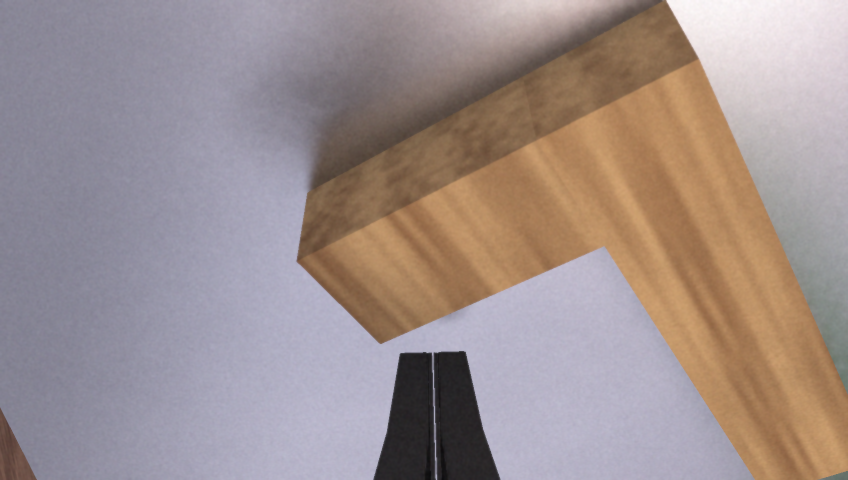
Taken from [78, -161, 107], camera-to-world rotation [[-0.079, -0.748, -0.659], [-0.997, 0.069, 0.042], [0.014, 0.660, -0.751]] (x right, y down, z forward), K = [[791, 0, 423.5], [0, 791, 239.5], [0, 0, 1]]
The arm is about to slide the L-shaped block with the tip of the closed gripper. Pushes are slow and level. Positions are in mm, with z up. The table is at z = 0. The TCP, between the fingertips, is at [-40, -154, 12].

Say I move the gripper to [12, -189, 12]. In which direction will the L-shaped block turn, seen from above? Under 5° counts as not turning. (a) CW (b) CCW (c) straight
a

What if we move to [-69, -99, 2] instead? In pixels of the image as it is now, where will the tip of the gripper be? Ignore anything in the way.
[196, 442]
